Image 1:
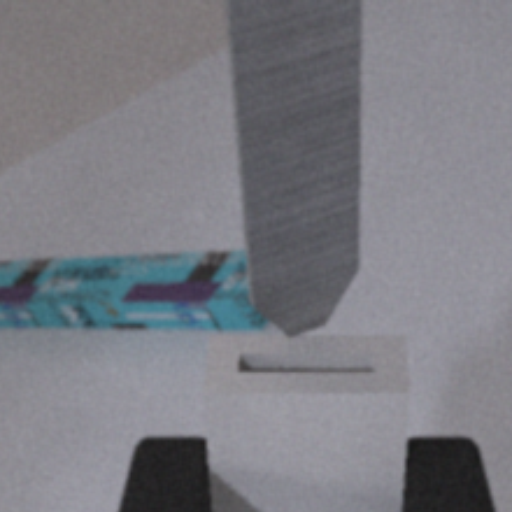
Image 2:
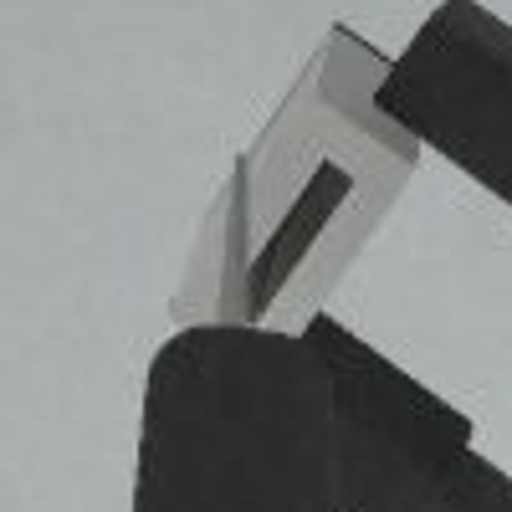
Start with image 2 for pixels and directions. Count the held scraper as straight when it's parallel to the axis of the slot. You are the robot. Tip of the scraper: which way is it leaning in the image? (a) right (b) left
b

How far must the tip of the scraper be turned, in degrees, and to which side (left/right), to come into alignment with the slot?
5 degrees, right

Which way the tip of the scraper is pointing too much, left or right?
It points too much to the left.

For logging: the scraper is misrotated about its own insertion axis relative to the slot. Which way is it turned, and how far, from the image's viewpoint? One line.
counterclockwise 27 degrees

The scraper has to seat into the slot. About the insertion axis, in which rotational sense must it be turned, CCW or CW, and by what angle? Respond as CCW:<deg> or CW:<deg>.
CW:27

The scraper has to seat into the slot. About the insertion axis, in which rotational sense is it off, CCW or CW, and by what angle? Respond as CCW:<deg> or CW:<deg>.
CCW:27

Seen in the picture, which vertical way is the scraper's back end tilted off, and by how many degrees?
Down, 5°

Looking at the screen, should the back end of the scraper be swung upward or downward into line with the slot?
upward

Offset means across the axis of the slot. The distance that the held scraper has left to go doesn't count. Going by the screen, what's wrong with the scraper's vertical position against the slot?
It's high

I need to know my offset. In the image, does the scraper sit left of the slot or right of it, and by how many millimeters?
Left of it, 5.7 mm
